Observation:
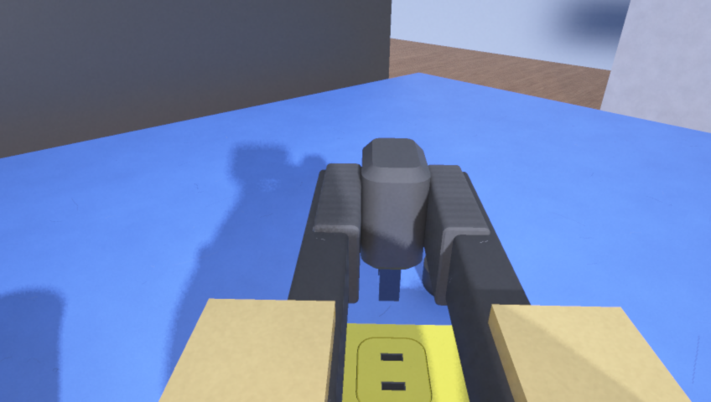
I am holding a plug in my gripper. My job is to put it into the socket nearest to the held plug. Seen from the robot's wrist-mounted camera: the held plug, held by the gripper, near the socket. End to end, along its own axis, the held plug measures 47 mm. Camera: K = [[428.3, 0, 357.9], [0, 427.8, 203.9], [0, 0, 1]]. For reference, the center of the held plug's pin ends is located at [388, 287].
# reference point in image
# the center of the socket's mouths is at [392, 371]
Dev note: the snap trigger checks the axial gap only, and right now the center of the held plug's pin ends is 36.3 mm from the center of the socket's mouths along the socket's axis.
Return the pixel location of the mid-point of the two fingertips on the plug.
[391, 197]
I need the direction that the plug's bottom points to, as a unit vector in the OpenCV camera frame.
[-0.01, 0.88, 0.48]
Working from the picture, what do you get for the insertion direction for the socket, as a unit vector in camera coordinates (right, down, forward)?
[-0.01, 0.88, 0.48]
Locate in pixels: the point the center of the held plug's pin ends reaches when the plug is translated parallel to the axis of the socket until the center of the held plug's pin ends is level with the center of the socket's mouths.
[384, 365]
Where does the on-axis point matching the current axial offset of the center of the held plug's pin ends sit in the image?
[397, 292]
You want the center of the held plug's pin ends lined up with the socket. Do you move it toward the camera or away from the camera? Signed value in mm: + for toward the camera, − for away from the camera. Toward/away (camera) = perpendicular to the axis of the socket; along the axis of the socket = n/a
+2.3
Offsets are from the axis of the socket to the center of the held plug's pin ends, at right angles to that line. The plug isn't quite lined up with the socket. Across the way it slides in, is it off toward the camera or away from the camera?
away
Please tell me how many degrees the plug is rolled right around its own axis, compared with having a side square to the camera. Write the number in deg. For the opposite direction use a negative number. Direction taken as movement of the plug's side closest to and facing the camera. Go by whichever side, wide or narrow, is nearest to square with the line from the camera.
+4
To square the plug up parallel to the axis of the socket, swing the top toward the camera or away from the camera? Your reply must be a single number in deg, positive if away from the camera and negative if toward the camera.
0
